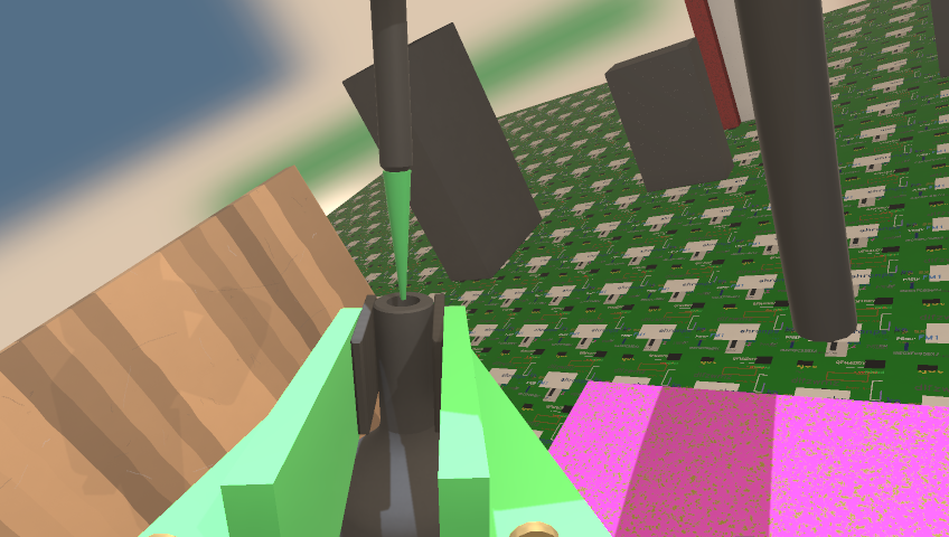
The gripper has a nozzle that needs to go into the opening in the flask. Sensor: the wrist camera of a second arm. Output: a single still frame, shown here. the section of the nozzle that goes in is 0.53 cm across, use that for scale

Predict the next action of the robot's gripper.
It's lined up and straight, so guide it straight in.
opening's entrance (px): (403, 300)
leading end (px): (403, 299)
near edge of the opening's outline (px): (403, 306)
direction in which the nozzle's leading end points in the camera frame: [0.02, 0.96, 0.28]

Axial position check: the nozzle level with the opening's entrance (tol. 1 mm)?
yes
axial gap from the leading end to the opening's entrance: 0 mm
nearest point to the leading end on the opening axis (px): (403, 299)
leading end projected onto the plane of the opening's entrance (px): (403, 300)
